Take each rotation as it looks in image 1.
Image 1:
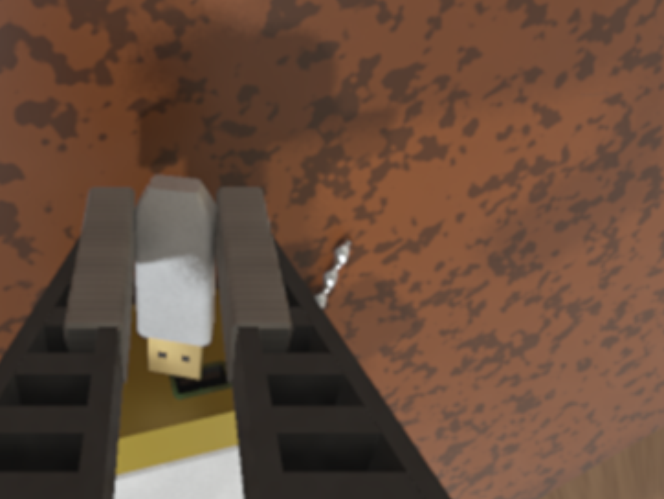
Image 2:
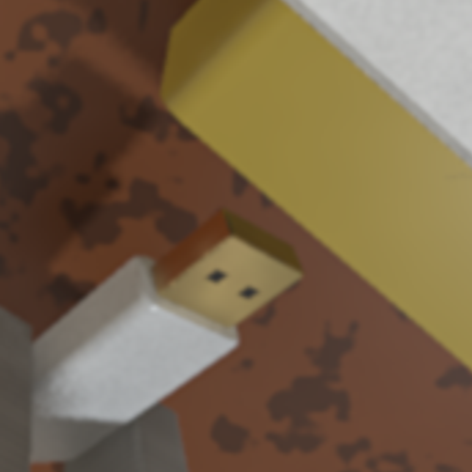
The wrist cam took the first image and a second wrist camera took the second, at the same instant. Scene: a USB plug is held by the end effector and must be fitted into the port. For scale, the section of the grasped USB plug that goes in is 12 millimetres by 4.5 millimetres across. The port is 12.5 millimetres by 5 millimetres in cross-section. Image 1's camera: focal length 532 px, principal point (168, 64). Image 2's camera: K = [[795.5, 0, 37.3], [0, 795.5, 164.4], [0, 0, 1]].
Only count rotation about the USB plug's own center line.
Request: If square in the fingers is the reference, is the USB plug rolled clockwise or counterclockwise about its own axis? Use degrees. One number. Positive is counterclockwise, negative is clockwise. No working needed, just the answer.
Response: -11

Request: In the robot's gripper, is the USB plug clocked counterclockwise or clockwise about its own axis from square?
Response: clockwise
